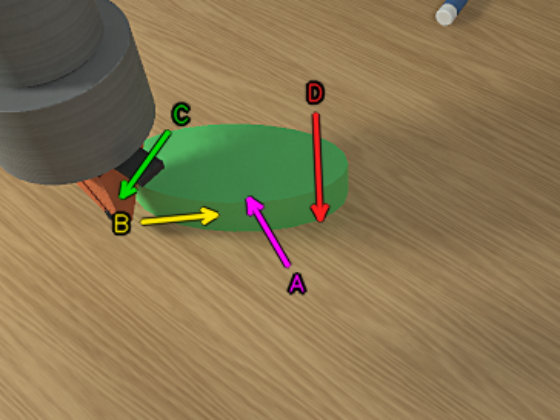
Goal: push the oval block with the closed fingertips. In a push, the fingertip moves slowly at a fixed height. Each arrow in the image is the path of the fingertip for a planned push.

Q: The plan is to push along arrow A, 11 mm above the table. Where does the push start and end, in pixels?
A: From [287, 265] to [249, 199]

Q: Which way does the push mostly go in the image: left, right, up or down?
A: up

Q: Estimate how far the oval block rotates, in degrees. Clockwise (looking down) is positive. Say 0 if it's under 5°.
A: 0
